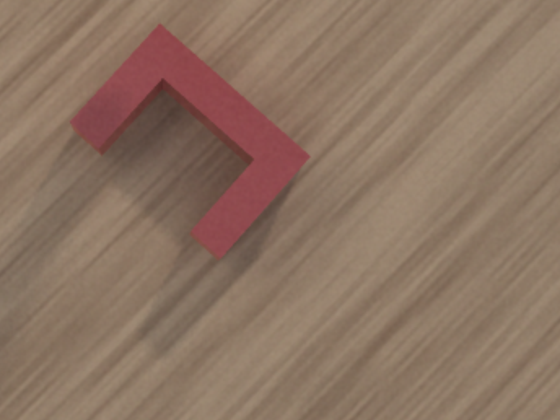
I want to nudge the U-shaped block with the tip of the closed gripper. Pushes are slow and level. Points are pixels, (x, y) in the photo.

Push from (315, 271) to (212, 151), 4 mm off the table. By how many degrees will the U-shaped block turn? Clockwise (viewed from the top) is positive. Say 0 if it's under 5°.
0
